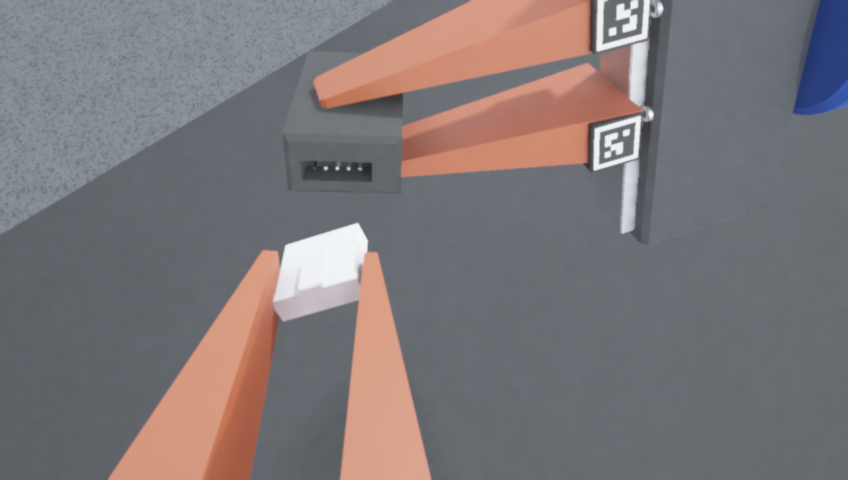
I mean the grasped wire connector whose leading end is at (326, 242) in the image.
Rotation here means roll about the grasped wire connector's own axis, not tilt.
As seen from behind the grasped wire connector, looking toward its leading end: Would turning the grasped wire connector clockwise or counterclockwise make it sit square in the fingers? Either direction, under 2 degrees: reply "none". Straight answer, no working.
Clockwise
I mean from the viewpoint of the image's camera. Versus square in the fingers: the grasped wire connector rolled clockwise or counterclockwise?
Counterclockwise
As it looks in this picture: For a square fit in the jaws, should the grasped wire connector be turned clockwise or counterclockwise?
Clockwise
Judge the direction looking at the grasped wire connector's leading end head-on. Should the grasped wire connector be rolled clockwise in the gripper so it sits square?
No
